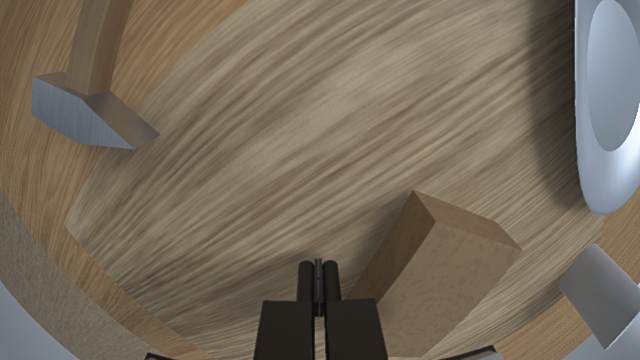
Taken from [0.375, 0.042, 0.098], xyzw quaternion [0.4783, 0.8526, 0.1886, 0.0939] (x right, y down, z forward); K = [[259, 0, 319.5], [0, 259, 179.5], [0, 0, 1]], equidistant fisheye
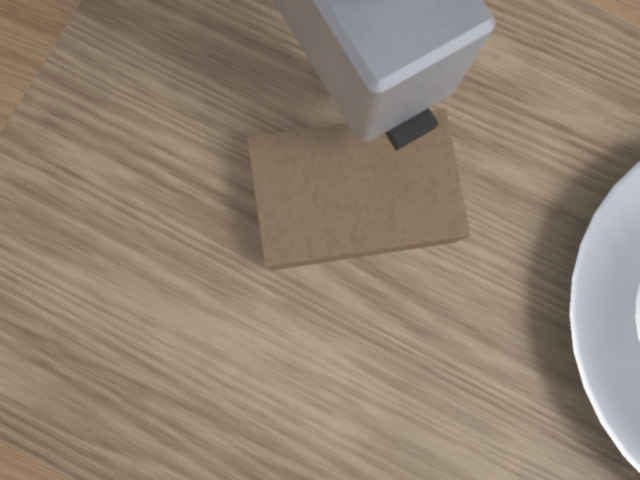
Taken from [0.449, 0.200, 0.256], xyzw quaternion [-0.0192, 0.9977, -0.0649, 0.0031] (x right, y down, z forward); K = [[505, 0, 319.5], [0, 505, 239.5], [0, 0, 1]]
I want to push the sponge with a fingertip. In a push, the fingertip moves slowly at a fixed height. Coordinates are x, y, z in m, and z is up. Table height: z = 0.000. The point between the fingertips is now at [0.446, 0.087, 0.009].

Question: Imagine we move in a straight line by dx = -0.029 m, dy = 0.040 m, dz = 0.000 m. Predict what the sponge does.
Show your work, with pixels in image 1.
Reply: The push goes from [318, 265] to [420, 254].
In image 1, it goes mostly right.
The center of mass is at [421, 292]. Projected to the push's height, it's at [418, 287].
The push's line passes above the center of mass.
Pushing right, above the center of mass, turns it clockwise.
Answer: It slides, and turns clockwise by about 25° (seen from above).
